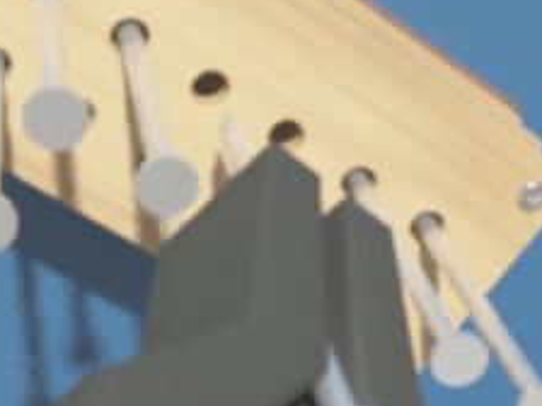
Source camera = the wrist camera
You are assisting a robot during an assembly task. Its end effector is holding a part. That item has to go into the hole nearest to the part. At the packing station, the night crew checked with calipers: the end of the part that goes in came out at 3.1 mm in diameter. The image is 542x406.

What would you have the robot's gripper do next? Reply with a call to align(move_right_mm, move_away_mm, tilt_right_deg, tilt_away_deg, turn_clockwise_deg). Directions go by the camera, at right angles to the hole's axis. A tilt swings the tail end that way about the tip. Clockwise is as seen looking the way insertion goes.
align(-0.4, -0.5, 0, 0, 0)
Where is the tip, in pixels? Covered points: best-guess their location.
[224, 117]
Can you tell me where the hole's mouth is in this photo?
[210, 90]
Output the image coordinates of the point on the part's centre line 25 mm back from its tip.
[252, 190]
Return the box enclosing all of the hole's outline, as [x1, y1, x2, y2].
[191, 71, 230, 108]
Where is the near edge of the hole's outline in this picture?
[203, 72]
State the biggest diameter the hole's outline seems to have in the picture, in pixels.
39
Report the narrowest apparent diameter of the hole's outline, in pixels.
36
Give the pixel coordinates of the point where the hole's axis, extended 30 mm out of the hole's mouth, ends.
[242, 170]
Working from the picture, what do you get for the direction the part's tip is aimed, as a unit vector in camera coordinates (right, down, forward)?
[-0.14, -0.45, 0.88]
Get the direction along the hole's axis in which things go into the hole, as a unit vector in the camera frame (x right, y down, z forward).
[-0.15, -0.45, 0.88]
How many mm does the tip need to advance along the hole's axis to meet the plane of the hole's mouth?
10 mm
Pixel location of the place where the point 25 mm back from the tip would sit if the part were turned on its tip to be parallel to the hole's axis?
[253, 190]
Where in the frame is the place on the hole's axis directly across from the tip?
[220, 115]
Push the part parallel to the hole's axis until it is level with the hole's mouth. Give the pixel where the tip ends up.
[214, 92]
